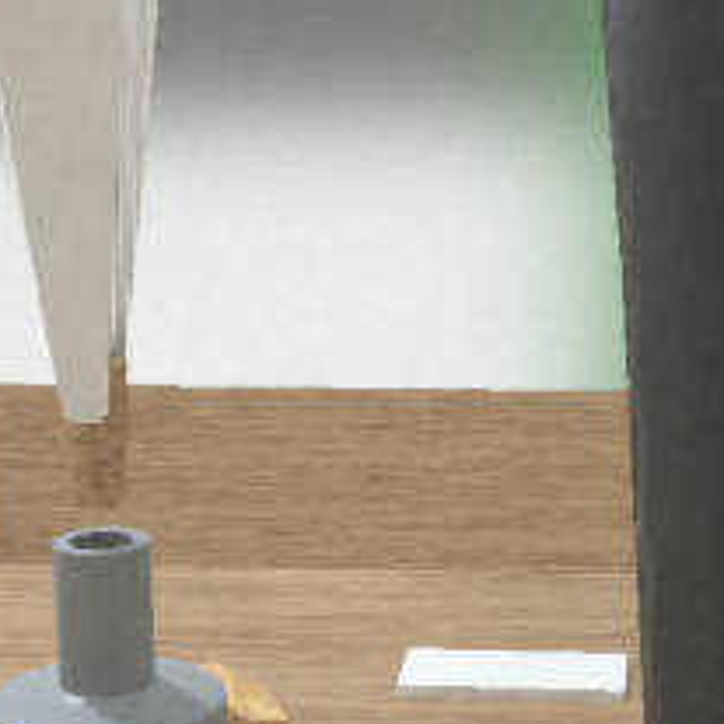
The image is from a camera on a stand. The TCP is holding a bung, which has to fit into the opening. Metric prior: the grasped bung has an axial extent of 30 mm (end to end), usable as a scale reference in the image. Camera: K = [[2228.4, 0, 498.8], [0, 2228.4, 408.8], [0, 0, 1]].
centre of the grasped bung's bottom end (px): [100, 503]
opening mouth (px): [101, 540]
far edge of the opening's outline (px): [100, 531]
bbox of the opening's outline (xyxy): [68, 531, 133, 550]
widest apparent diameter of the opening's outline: 65 px
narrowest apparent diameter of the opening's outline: 18 px
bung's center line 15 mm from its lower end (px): [97, 434]
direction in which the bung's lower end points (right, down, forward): [0.01, 0.98, 0.18]
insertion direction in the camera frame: [0.00, 0.97, 0.23]
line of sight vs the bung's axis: 77 deg
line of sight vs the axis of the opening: 74 deg
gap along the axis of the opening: 7.8 mm
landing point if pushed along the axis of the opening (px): [101, 539]
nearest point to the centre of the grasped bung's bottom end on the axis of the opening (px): [99, 504]
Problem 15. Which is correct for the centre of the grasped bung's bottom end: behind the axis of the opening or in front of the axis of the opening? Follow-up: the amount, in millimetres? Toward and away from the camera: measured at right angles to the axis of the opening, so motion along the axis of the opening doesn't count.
Hard to tell from this view: somewhere between 1.0 mm in front and 10.0 mm behind. A closer look or another angle would help.
